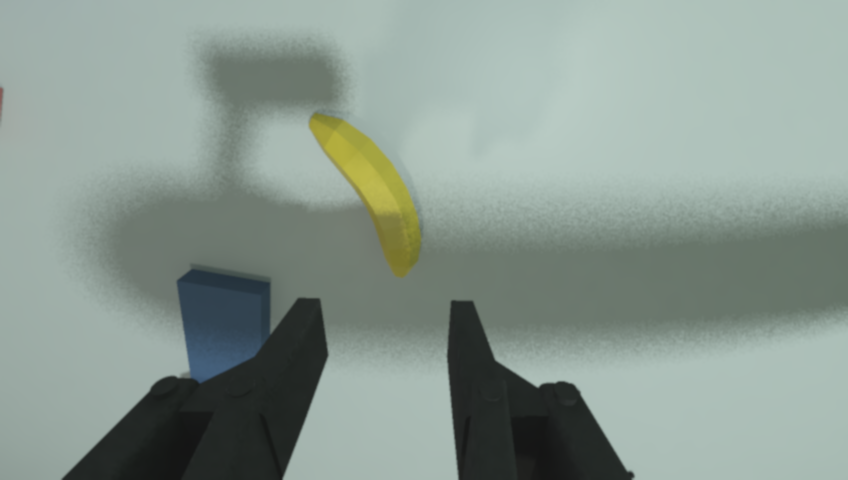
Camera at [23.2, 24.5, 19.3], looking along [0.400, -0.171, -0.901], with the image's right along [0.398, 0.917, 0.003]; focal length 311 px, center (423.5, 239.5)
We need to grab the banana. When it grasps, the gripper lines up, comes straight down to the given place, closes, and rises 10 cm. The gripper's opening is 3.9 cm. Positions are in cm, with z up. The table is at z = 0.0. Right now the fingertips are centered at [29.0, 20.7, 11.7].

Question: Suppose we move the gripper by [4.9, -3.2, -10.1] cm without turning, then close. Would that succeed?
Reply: No
